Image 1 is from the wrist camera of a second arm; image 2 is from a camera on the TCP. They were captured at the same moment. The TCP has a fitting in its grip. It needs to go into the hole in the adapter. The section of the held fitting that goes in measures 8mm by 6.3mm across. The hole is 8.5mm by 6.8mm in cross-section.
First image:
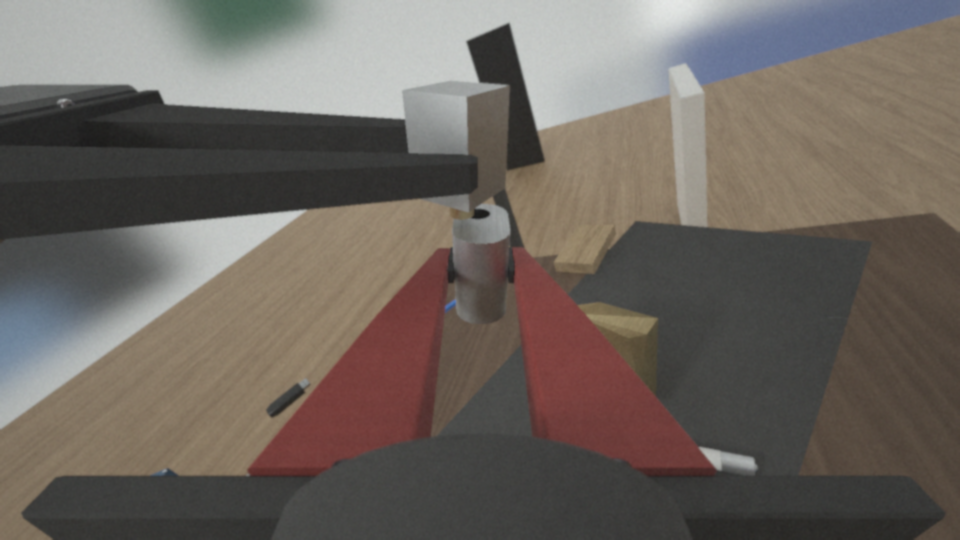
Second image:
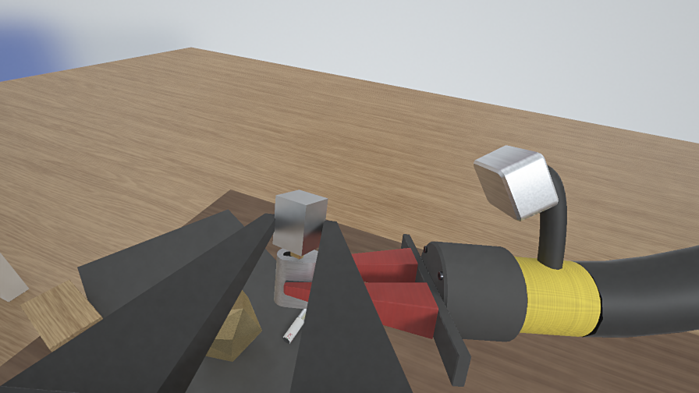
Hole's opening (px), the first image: x=477, y=213
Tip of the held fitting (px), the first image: x=461, y=214
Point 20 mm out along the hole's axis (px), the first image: x=477, y=154
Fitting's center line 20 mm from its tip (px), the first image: x=459, y=151
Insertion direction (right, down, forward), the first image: [0.00, 0.83, 0.56]
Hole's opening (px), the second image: x=290, y=254
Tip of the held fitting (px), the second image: x=297, y=256
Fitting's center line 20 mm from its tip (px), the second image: x=299, y=224
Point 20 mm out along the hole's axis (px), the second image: x=292, y=224
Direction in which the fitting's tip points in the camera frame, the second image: [-0.13, 0.95, 0.27]
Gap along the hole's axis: 2 mm
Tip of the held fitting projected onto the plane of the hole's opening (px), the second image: x=296, y=259
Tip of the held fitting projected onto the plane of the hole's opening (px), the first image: x=461, y=220
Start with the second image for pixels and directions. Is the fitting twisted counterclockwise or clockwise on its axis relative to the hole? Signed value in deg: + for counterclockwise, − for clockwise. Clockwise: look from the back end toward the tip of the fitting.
-31.6
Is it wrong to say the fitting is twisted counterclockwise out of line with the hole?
Yes
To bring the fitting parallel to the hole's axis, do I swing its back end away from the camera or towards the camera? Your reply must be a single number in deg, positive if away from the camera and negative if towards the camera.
-0.1
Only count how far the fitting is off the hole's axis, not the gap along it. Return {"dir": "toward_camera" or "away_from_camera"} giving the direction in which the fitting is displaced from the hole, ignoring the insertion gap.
{"dir": "toward_camera"}
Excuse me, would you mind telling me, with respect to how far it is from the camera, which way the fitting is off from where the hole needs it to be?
Too near the camera
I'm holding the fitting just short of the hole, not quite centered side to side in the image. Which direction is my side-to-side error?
Rightward.
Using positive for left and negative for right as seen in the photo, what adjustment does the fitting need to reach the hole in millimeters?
+4 mm
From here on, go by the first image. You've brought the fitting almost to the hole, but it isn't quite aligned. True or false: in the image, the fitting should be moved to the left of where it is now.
False
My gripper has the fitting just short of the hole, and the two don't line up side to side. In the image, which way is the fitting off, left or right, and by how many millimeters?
Left, 5 mm
